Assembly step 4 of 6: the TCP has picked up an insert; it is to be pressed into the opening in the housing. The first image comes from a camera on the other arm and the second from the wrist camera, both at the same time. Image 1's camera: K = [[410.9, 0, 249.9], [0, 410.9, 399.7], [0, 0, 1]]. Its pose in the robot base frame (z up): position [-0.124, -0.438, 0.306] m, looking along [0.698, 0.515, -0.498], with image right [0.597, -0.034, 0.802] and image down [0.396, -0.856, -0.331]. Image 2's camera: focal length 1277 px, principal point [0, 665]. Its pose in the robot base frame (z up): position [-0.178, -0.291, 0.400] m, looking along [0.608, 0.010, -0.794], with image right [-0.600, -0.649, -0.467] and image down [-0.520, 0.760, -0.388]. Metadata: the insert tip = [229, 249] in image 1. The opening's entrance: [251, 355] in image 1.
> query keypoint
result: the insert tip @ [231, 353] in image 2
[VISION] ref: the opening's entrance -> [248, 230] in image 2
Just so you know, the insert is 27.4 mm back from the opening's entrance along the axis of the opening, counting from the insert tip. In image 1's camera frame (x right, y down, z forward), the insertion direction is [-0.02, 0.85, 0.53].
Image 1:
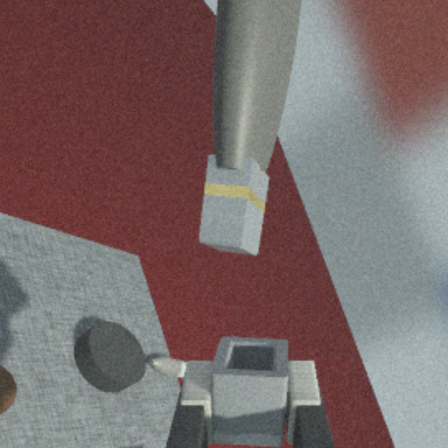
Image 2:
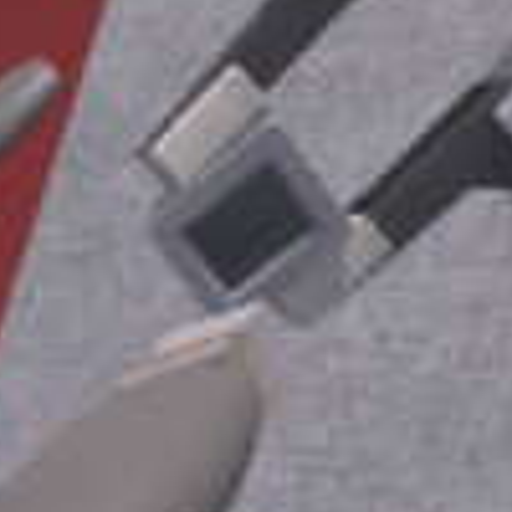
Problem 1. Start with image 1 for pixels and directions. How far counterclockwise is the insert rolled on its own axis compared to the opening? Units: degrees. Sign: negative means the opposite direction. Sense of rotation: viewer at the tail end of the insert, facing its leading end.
-15

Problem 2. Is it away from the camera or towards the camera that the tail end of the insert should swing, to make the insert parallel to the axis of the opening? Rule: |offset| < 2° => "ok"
Towards

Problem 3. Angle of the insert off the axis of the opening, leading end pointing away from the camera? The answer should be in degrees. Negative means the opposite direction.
-18

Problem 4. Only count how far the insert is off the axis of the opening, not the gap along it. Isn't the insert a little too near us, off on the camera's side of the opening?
No

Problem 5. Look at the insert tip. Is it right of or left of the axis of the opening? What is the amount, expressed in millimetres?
Left, 6.5 mm
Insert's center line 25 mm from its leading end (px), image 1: [242, 149]
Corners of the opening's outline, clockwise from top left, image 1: [233, 342], [274, 344], [272, 369], [226, 367]
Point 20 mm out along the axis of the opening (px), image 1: [253, 287]
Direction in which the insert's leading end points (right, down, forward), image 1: [-0.15, 0.96, 0.25]
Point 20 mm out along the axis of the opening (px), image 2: [253, 258]
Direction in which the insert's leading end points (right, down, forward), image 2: [0.43, -0.55, 0.72]
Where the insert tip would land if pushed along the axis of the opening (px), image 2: [228, 306]
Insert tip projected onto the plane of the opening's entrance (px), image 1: [230, 340]

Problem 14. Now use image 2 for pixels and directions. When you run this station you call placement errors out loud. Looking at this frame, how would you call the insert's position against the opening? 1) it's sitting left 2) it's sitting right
1

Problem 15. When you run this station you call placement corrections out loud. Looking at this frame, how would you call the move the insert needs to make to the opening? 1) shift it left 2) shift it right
2
